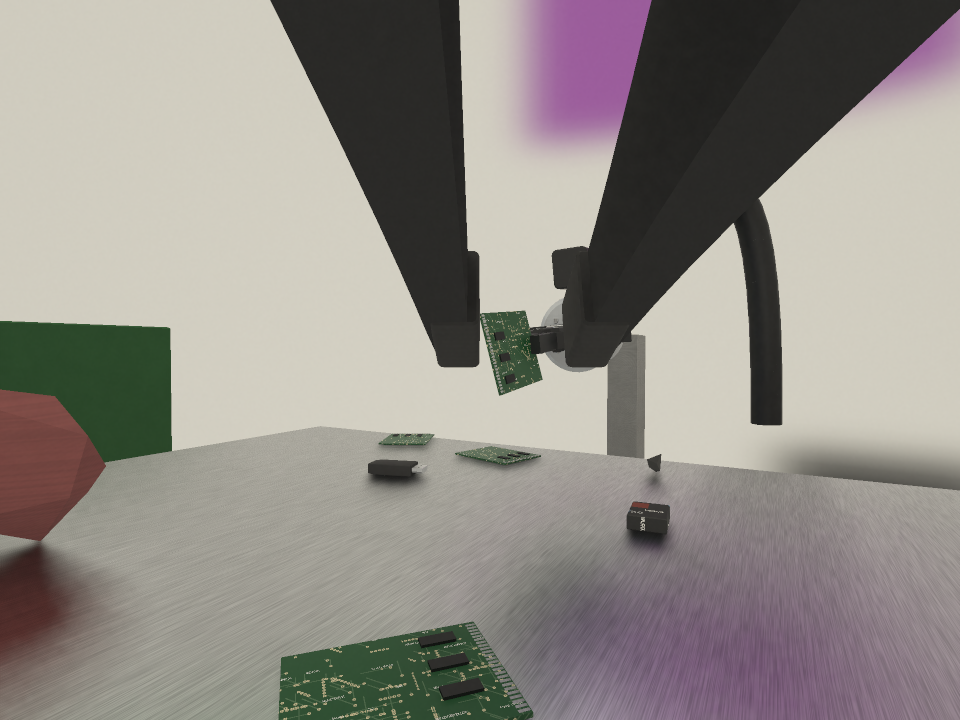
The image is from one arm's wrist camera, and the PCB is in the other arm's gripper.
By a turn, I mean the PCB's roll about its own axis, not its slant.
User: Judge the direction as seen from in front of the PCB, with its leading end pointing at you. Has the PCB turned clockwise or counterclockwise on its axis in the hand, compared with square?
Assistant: Counterclockwise
